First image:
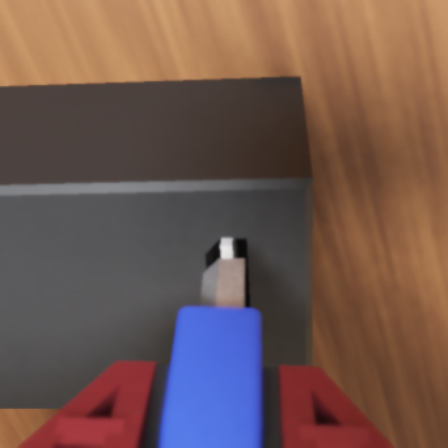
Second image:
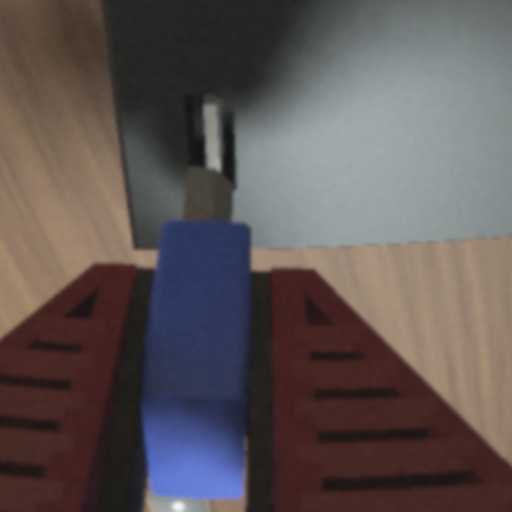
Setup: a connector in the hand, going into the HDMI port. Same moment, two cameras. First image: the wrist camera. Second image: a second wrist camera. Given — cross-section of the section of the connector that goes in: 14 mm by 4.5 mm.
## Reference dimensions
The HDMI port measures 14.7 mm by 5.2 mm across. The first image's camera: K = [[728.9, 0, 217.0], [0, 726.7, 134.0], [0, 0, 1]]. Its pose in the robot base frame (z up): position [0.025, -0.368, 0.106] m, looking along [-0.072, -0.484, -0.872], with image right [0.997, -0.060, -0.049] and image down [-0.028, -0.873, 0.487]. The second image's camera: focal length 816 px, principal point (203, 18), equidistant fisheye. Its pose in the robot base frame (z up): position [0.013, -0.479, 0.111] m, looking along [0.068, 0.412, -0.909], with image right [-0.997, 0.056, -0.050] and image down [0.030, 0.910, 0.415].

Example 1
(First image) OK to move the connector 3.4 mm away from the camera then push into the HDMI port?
No. Tilt the connector's rear end 2° away from the camera, pivoting on its leading end. Turn it 3° counterclockwise, as seen from its rear end. Then make that move, and push it straight in.

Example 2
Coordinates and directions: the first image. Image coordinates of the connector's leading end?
(224, 307)

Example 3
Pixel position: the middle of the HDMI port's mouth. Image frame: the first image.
(228, 285)

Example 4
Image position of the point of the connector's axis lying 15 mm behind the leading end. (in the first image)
(217, 411)

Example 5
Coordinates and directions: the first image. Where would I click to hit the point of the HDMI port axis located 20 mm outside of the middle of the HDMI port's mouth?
(221, 418)

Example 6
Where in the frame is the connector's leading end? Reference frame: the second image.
(211, 218)

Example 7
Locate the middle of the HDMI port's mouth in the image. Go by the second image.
(212, 151)

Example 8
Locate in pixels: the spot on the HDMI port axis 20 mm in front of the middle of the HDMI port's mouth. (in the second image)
(203, 274)

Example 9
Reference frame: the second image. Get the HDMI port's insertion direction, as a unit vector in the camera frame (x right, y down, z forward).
[0.05, -0.41, 0.91]

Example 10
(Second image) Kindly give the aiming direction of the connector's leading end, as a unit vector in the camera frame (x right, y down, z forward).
[0.05, -0.45, 0.89]

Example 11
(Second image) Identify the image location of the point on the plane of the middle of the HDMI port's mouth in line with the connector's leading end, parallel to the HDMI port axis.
(214, 176)

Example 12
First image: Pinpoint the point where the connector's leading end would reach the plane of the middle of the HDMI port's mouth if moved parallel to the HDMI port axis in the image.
(226, 264)

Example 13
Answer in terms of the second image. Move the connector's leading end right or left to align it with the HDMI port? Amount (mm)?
left, 0.4 mm
